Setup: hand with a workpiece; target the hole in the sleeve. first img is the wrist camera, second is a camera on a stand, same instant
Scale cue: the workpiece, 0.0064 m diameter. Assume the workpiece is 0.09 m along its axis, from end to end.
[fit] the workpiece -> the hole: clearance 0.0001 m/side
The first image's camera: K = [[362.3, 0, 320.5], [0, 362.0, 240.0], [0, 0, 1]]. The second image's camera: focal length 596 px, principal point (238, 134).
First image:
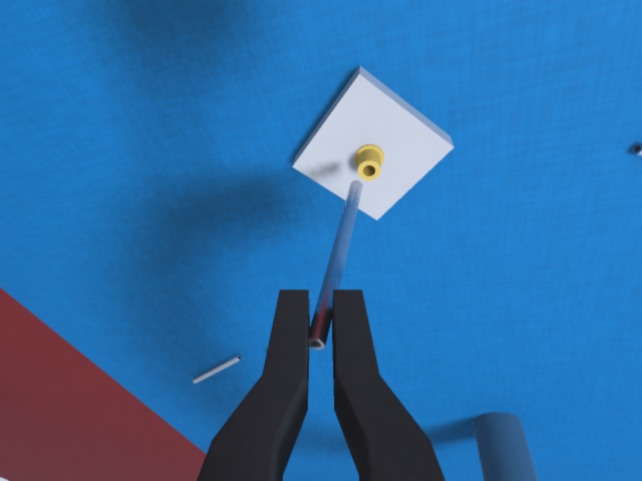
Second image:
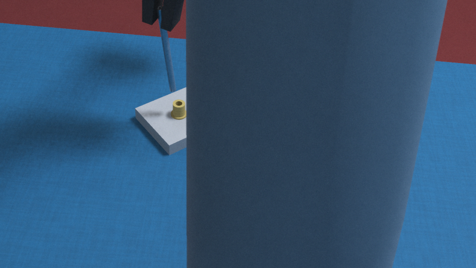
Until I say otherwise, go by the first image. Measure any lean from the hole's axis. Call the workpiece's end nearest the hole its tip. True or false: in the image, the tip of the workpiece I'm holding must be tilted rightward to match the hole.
False
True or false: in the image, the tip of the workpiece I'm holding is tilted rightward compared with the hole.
True
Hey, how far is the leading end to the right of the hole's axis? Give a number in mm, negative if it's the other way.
-6.0
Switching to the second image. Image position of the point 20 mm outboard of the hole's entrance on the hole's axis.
(178, 87)
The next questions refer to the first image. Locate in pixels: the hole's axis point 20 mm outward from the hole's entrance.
(368, 192)
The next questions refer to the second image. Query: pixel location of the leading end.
(173, 89)
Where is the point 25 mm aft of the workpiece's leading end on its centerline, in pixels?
(169, 68)
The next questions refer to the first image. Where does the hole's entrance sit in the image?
(369, 170)
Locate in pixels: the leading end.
(356, 185)
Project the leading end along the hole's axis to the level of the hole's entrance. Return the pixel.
(357, 170)
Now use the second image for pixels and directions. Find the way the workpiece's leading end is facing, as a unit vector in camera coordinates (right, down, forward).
[0.05, 0.73, 0.68]
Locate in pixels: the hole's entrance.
(178, 103)
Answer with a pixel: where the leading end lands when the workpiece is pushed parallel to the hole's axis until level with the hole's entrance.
(173, 101)
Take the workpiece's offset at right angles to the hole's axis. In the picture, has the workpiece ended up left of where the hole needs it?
Yes
